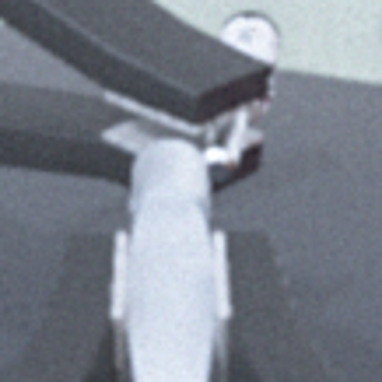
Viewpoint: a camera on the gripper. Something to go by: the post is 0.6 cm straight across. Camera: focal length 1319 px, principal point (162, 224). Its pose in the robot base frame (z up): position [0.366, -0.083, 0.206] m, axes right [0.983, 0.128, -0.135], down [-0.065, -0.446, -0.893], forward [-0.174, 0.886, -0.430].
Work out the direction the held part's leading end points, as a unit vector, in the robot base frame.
[-0.12, 0.99, 0.07]
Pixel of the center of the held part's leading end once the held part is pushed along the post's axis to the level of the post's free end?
(175, 155)
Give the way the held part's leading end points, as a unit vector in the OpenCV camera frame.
[0.00, -0.50, 0.87]
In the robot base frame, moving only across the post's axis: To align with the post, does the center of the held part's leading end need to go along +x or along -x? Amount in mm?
6 mm +x
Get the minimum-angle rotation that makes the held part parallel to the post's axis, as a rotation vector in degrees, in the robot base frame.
[-7, 0, -7]
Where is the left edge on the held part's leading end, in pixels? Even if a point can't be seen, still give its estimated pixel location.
(134, 163)
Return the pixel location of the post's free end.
(216, 169)
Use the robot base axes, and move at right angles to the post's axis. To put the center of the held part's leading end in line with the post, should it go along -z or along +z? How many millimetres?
3 mm -z
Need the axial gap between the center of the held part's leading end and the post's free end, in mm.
7
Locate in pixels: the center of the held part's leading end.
(170, 171)
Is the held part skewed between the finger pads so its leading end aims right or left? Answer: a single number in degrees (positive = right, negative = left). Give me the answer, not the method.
0.0
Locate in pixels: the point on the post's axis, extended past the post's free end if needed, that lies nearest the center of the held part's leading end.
(212, 185)
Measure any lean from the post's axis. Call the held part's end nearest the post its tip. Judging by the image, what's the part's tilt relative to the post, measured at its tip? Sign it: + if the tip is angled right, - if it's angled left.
-8.7°
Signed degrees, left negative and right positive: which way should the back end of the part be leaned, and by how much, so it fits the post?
-8.7°
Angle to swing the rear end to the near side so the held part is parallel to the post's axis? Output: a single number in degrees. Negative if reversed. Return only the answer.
3.6
